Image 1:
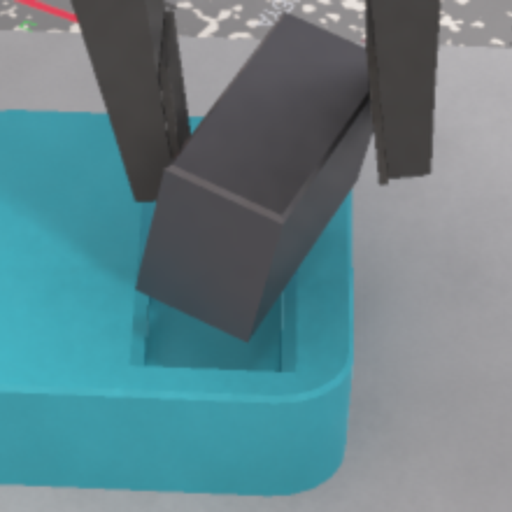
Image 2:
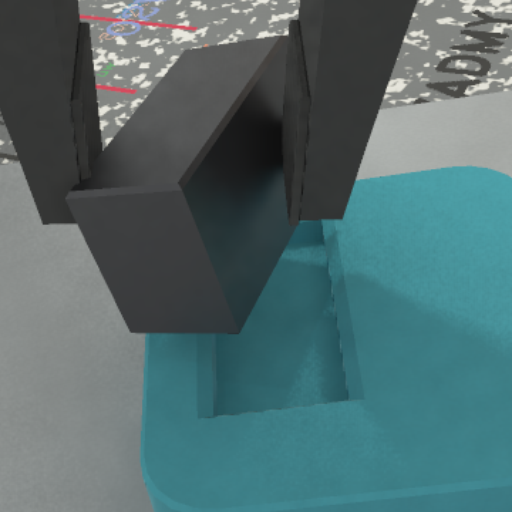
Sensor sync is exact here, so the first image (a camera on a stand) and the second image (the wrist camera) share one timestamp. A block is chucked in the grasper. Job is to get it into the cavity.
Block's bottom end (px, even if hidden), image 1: (248, 237)
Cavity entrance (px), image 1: (217, 269)
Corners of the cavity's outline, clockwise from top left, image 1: (156, 182), (285, 187), (282, 363), (143, 357)
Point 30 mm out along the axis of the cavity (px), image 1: (224, 99)
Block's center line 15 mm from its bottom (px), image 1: (269, 161)
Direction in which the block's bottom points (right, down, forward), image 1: [-0.15, 0.62, 0.77]
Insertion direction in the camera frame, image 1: [0.00, 0.72, 0.69]
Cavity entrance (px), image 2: (270, 299)
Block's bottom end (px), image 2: (235, 250)
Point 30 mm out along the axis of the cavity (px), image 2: (245, 137)
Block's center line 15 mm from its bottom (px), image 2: (204, 166)
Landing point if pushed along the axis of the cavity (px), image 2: (243, 290)
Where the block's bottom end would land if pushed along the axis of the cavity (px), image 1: (245, 282)
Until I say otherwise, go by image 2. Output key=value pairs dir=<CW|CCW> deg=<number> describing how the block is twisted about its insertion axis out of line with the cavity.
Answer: dir=CW deg=22.4
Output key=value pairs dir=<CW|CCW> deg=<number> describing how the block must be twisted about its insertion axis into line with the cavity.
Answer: dir=CCW deg=22.4
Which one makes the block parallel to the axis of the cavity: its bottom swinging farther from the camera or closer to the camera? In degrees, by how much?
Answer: 7.0° farther
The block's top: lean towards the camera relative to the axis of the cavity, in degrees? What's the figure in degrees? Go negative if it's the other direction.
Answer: -7.0
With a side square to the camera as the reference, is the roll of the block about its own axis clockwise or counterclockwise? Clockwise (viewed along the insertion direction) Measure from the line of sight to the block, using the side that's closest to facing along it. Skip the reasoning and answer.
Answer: Clockwise
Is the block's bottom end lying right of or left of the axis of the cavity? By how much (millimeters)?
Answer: 4.1 mm left
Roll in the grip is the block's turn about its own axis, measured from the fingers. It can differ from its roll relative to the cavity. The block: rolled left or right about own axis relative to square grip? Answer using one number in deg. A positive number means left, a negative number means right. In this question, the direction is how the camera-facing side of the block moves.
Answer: 24.5
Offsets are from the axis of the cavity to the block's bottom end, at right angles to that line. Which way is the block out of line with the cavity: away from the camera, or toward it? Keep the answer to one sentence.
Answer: It is out of line away from the camera.
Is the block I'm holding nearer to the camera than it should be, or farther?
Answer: It's farther than it should be.
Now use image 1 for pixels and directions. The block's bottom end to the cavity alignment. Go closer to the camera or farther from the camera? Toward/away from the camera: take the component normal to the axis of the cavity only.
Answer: Farther
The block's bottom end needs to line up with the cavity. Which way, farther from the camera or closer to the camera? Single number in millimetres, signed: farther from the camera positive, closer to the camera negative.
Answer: 3.0
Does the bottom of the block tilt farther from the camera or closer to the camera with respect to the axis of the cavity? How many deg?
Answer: 6.3° farther
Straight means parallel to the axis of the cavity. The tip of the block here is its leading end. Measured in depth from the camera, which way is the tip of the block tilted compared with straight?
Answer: Away from the camera
